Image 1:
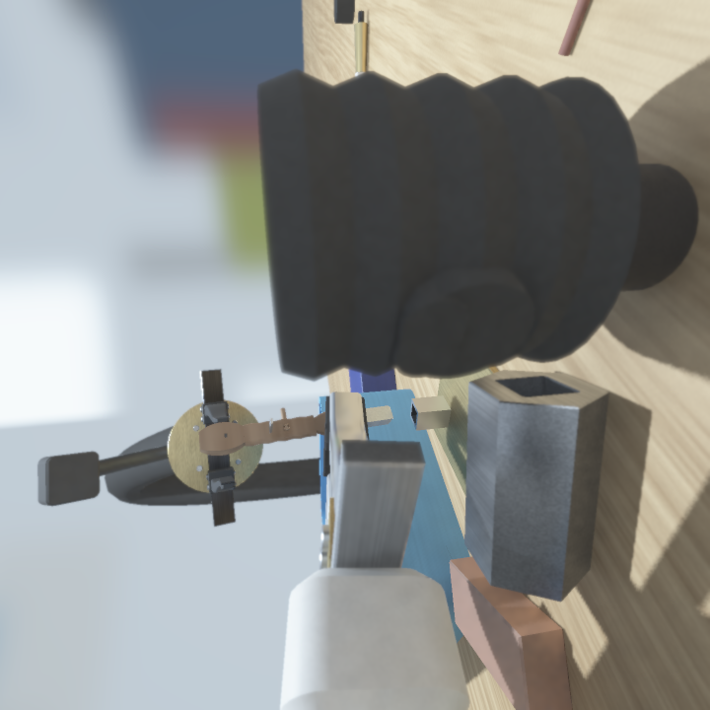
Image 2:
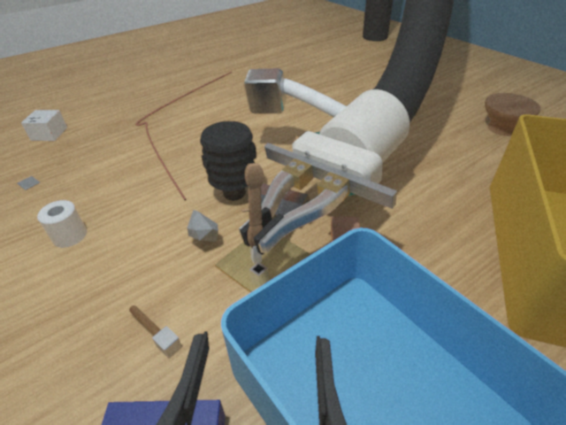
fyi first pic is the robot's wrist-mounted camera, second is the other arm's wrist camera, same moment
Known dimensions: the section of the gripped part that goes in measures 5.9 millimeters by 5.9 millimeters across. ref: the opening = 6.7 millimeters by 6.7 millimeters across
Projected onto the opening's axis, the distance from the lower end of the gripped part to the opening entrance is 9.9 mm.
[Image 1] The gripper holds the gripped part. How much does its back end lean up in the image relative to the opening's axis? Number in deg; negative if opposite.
-3

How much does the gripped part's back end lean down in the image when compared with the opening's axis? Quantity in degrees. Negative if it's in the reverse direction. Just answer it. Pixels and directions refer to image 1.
3

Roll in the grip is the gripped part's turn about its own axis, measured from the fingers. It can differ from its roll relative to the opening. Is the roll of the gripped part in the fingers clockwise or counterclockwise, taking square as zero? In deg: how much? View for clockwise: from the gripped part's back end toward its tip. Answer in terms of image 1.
Unclear from this view: probably between 57 degrees clockwise and 24 degrees clockwise. I'd look again from closer, or from another side.

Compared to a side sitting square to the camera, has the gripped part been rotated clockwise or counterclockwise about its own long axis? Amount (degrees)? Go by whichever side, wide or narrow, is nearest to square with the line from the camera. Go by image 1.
Unclear from this view: somewhere between 4 degrees clockwise and 29 degrees counterclockwise. A closer look or another angle would help.

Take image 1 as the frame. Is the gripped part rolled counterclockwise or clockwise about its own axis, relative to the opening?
Clockwise

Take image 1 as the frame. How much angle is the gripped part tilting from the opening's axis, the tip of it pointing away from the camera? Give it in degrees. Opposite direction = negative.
10

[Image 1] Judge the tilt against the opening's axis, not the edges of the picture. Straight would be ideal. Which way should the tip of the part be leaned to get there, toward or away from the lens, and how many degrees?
Toward the lens, 10°
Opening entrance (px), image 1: (413,414)
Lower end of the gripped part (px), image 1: (389,414)
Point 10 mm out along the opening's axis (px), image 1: (390,416)
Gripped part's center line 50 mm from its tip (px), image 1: (267,432)
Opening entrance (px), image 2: (258,268)
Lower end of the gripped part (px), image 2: (256,260)
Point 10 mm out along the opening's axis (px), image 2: (257,259)
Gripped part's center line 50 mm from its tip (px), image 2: (254,199)
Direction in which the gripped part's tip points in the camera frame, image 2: [-0.02, 0.84, 0.54]
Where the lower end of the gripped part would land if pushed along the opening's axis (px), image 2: (257,269)
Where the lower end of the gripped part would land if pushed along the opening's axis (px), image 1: (413,412)

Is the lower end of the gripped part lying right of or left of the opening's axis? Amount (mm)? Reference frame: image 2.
Left, 0.9 mm

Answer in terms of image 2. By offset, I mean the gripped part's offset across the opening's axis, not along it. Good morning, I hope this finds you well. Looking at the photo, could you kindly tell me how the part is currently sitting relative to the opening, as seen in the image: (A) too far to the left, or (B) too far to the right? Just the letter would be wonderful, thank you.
A
